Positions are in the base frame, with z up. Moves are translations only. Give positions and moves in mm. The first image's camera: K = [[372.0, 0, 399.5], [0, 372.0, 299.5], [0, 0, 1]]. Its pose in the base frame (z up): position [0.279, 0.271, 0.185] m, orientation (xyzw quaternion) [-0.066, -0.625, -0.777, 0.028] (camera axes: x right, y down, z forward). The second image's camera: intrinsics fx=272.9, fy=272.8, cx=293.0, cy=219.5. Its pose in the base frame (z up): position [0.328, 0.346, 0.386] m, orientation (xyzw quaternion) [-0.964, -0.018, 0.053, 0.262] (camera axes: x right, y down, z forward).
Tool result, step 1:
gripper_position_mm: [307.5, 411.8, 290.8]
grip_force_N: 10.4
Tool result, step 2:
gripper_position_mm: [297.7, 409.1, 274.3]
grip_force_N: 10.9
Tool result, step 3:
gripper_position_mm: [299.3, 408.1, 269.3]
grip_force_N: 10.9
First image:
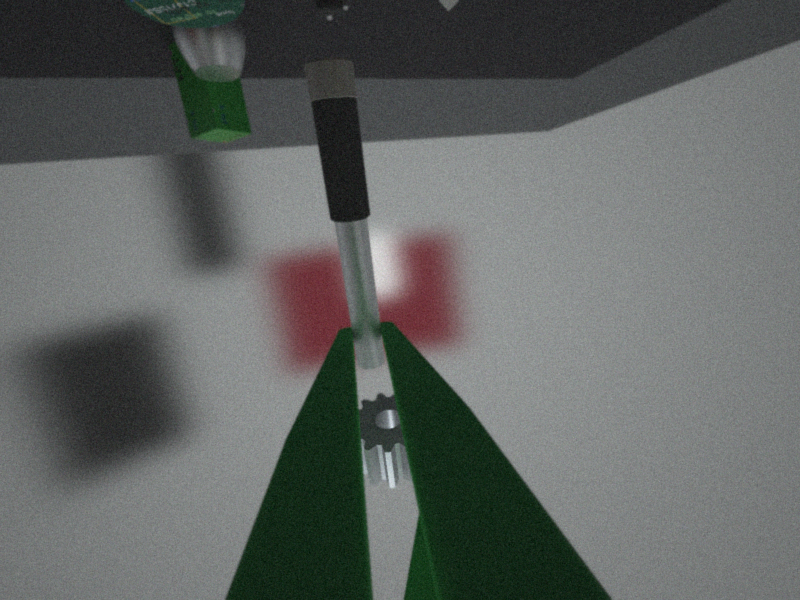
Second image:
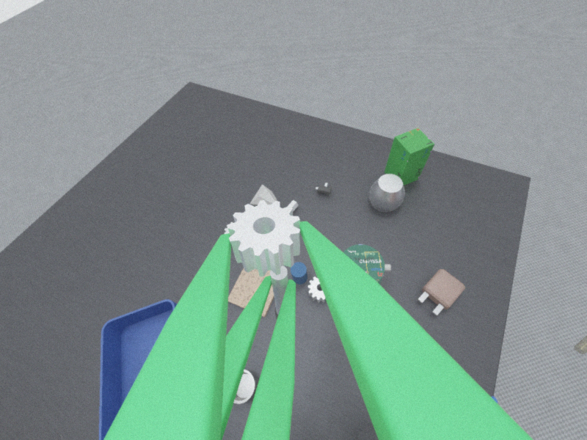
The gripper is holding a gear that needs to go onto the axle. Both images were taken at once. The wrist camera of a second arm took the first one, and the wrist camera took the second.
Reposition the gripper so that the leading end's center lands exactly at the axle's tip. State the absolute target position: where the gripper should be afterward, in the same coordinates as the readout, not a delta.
[301.7, 404.4, 243.3]
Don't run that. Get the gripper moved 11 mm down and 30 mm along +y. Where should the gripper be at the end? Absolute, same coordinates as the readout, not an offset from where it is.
[299.3, 438.1, 258.3]
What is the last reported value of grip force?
10.9 N
